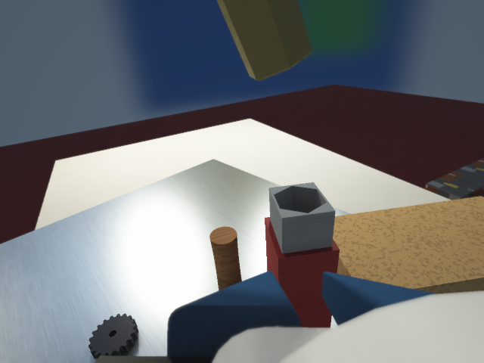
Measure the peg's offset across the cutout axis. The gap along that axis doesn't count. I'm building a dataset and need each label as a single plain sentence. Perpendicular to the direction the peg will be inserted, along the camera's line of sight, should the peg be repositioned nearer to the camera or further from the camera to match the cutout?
It should be repositioned further from the camera.
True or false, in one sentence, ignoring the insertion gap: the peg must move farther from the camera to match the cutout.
True, it must move farther from the camera.
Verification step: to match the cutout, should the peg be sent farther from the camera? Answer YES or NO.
YES
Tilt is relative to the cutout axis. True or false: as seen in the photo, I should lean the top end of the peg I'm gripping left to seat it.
False
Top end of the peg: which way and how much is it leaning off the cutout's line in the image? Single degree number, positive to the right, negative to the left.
-19.8°
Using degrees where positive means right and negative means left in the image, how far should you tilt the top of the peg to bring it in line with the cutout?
19.8°
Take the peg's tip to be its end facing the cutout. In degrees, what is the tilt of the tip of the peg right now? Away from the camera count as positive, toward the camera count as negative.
+7.3°
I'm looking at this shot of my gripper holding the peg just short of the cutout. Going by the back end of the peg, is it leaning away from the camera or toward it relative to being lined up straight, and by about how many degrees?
Toward the camera, 7.3°
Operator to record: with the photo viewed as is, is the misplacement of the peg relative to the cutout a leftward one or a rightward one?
Leftward
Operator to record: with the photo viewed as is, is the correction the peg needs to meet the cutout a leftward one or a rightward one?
Rightward
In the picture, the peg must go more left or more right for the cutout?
More right
